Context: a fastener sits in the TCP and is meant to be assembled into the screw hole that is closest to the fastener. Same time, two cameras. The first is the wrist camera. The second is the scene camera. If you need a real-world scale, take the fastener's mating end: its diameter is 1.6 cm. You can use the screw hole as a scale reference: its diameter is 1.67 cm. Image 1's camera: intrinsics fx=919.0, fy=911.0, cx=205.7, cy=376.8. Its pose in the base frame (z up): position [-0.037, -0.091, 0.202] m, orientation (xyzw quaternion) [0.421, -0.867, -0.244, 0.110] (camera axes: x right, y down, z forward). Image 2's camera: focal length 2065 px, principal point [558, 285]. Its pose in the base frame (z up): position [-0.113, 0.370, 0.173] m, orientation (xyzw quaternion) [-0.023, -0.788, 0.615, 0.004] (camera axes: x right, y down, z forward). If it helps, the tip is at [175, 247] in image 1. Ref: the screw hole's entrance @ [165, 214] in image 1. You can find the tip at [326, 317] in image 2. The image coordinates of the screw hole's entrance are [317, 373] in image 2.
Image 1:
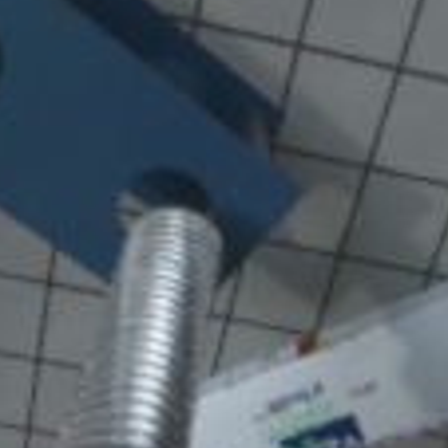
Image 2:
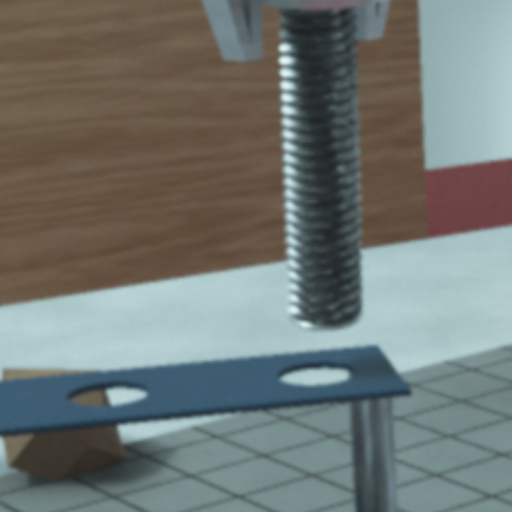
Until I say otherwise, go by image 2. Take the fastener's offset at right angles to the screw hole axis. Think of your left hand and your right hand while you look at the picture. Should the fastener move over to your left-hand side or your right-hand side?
It should move over to the left-hand side.
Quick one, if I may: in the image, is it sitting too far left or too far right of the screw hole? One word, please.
right
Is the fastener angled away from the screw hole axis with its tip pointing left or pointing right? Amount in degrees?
1° left
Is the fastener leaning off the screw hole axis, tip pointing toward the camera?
no
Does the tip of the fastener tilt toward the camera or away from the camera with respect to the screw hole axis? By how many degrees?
8° away
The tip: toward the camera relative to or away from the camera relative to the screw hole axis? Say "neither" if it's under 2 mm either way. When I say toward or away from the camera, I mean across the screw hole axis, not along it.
neither
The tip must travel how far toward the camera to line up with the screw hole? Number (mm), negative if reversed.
0.7
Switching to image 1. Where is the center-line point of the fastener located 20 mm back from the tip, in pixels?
[158, 313]
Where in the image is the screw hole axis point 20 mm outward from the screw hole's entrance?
[159, 260]
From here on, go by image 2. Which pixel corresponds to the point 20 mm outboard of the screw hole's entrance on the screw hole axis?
[312, 280]
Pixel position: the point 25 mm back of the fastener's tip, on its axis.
[322, 204]
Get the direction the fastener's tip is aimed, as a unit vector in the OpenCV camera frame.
[-0.02, 0.93, 0.37]
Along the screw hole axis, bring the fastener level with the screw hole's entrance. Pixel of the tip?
[328, 371]
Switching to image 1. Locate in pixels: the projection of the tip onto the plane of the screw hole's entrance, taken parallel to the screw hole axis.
[178, 221]
